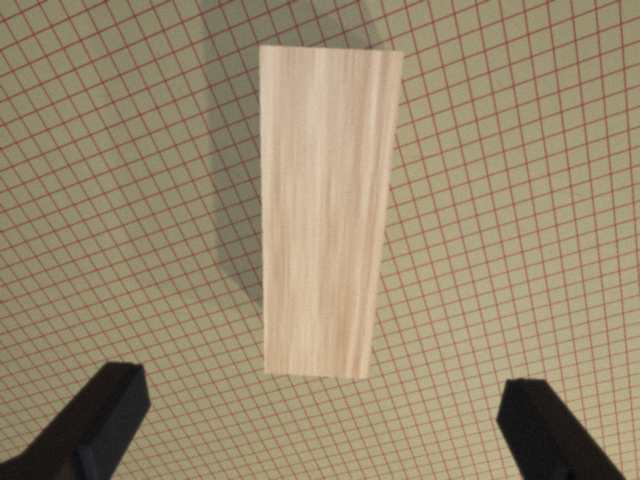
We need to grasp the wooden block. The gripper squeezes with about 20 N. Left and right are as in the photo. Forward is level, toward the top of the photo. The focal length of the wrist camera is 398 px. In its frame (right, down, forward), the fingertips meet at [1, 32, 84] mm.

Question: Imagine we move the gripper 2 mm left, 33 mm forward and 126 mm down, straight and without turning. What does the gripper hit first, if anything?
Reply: Nothing
